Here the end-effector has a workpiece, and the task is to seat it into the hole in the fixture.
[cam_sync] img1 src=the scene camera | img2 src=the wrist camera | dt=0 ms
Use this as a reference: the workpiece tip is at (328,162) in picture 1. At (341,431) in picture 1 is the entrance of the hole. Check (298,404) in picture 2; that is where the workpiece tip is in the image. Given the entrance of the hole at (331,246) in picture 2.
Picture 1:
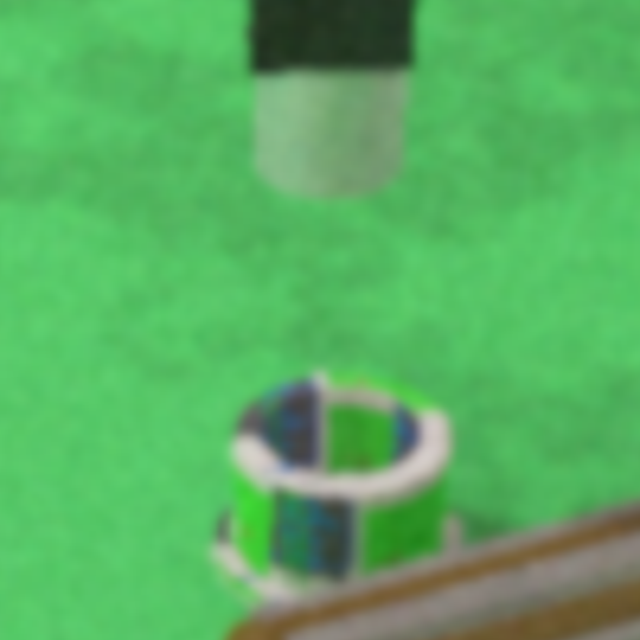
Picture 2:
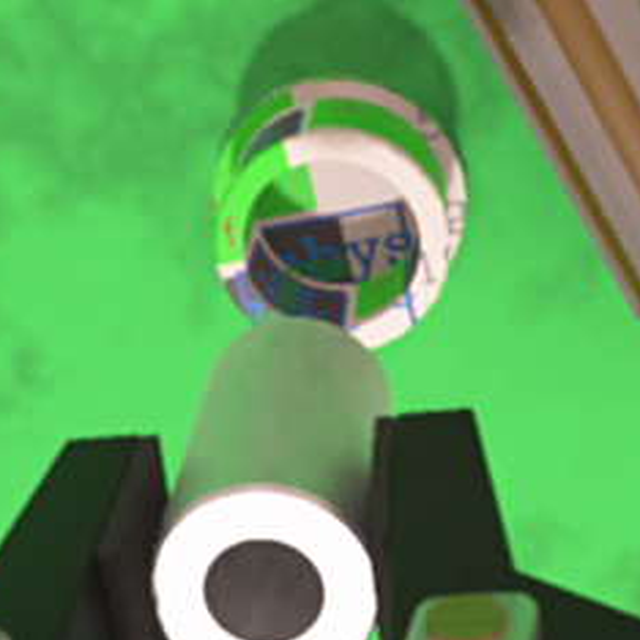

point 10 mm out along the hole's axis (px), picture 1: (344,360)
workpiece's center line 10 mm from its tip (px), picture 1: (330,84)
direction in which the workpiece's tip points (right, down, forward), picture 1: [0.03, 0.77, 0.63]
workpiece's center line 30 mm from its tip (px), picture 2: (266,578)
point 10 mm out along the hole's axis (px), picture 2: (325,277)
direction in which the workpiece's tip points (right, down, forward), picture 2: [0.08, -0.32, 0.94]
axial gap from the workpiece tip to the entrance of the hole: 35.9 mm
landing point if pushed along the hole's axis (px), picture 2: (323,268)
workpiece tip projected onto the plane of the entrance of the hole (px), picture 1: (320,426)

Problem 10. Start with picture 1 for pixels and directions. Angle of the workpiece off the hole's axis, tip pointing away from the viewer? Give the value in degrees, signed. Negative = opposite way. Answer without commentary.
0

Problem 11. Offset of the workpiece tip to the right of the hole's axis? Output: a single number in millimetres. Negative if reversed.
-2.6

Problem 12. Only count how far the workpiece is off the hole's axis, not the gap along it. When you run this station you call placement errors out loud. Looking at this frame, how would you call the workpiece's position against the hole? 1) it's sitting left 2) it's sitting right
1

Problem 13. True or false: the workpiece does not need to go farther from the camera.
True

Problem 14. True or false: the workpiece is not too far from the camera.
False
